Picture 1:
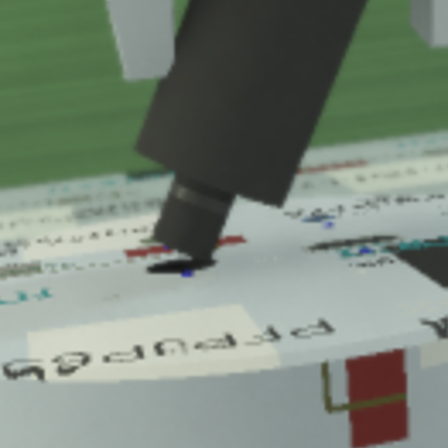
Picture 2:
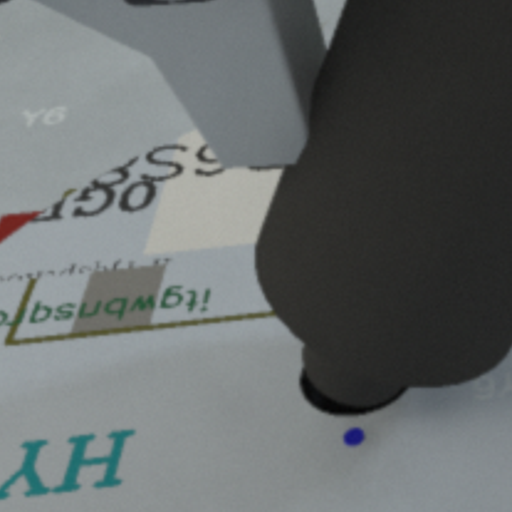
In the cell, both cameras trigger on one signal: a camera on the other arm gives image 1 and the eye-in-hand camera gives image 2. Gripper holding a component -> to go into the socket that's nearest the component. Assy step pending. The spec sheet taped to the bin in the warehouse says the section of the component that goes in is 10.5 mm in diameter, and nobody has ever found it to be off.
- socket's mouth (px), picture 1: [181, 265]
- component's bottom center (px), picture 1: [180, 248]
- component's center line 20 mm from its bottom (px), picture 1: [226, 130]
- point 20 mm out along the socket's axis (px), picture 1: [168, 142]
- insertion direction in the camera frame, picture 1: [0.12, 0.94, 0.33]
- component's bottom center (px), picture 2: [352, 366]
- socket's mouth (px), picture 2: [359, 370]
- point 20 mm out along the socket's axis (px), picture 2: [322, 218]
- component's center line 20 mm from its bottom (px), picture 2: [420, 219]
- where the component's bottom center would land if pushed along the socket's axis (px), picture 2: [358, 388]
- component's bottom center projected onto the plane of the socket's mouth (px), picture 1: [182, 268]

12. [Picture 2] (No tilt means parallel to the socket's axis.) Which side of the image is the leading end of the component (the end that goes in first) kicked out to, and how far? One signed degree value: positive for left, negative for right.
26°

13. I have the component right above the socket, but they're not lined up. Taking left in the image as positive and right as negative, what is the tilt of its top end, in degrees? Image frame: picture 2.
-26°

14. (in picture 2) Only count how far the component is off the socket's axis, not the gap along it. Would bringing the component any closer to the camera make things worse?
Yes

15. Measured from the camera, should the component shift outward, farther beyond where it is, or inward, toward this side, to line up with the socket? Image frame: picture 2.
Outward
